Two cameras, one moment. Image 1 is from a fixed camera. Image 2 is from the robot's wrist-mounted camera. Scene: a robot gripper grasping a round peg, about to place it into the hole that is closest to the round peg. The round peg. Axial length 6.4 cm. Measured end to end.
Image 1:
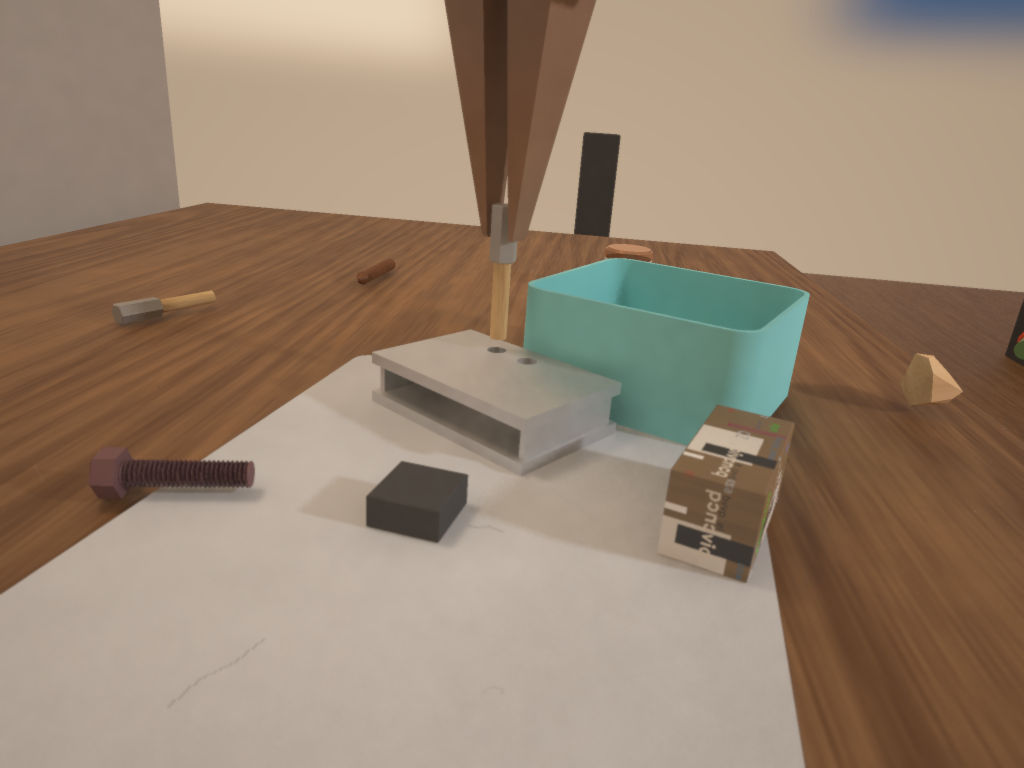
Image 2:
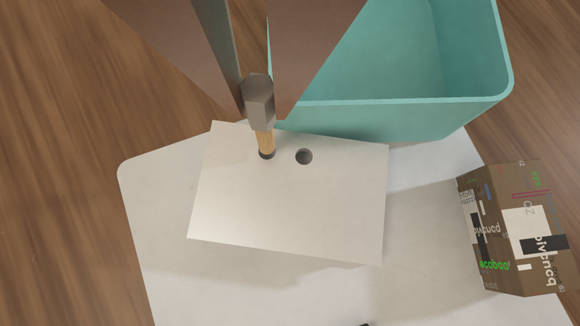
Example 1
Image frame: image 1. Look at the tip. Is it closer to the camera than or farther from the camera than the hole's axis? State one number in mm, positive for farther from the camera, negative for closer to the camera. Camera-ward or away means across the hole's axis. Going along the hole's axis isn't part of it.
0
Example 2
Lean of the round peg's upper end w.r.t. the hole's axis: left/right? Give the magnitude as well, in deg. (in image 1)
0 degrees
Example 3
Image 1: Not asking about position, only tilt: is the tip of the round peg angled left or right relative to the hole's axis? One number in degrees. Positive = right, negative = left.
0
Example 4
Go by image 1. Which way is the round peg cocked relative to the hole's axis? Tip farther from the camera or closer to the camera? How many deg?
0 degrees
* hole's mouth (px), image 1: (496, 350)
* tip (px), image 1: (498, 337)
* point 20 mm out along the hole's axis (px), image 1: (499, 310)
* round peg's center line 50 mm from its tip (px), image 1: (504, 235)
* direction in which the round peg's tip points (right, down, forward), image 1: [-0.07, 0.93, 0.35]
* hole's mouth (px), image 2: (266, 151)
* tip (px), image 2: (266, 146)
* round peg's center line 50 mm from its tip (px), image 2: (260, 105)
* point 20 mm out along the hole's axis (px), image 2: (265, 139)
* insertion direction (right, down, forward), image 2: [-0.02, 0.26, 0.97]
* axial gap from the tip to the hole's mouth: 6 mm
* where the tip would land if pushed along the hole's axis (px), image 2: (267, 150)
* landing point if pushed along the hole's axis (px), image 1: (497, 350)
